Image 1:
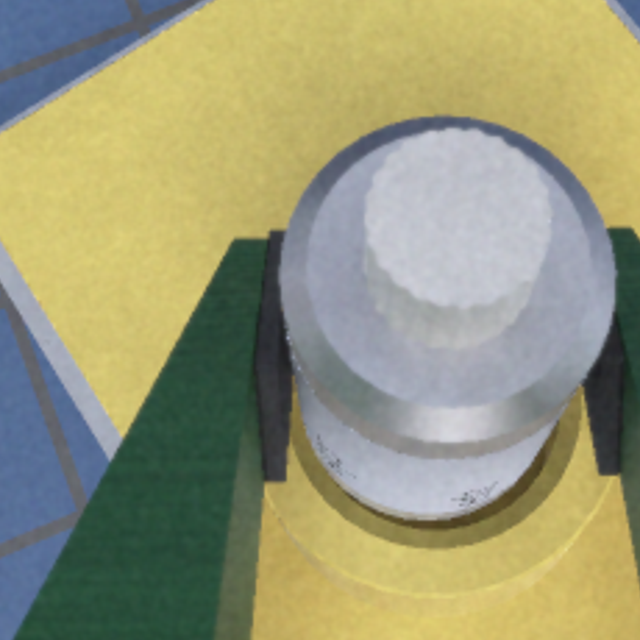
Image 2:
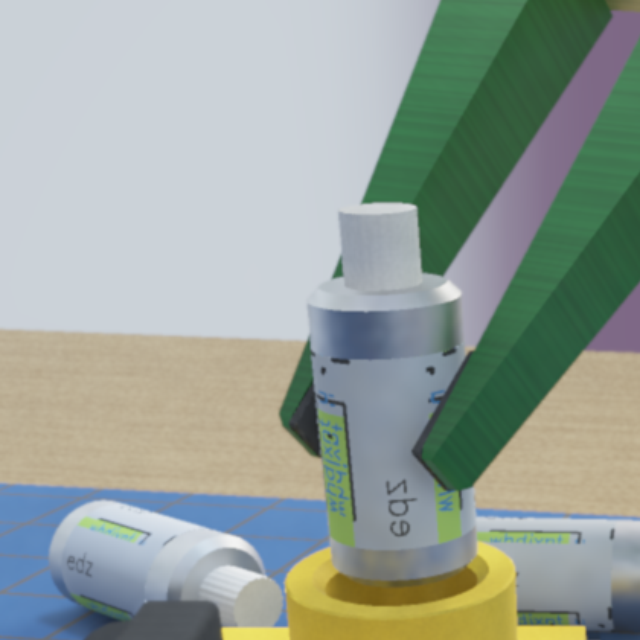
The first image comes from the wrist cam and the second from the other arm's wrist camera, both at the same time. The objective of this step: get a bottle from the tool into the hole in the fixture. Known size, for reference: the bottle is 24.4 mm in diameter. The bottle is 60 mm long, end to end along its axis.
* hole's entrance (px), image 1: (432, 395)
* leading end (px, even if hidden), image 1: (423, 396)
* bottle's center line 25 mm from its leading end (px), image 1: (434, 339)
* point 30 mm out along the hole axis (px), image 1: (436, 324)
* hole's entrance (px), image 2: (401, 572)
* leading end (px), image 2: (406, 565)
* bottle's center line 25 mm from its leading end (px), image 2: (394, 424)
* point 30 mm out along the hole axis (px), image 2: (391, 403)
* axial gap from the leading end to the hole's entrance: 1.4 mm
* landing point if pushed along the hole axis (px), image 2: (406, 573)
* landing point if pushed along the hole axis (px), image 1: (423, 398)

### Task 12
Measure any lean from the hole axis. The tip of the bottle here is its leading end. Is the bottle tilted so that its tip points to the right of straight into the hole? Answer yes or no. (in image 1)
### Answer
no

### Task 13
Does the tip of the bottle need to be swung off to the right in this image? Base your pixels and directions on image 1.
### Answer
Yes.

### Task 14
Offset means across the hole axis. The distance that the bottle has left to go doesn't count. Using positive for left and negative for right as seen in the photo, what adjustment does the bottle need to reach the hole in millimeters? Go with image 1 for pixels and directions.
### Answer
-0.9 mm

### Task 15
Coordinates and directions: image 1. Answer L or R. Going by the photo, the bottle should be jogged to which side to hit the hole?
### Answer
R
